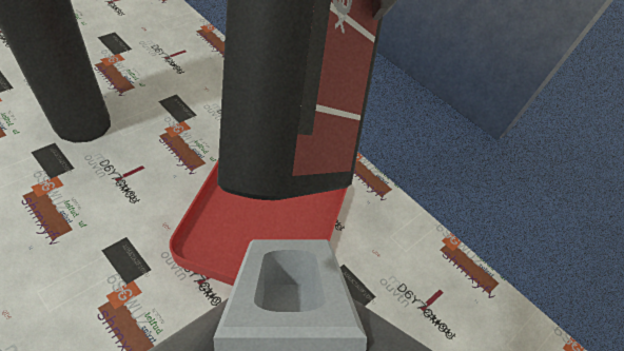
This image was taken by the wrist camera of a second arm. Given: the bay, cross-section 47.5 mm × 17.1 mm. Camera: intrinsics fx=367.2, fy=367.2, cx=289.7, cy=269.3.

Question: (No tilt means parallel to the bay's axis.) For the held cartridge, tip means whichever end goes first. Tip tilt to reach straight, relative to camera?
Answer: 1.8° toward the camera.
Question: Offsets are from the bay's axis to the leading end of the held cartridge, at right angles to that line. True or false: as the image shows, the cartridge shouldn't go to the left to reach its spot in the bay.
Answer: False
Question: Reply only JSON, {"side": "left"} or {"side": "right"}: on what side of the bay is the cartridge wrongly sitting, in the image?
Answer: {"side": "right"}
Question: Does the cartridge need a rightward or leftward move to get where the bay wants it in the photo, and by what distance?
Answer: Leftward, 1.0 mm
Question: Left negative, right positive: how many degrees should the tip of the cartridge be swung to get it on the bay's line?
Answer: 7.3°
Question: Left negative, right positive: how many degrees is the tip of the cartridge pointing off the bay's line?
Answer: -7.3°
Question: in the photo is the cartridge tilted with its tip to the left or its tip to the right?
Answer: left
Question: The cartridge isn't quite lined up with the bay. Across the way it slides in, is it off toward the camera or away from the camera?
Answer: toward
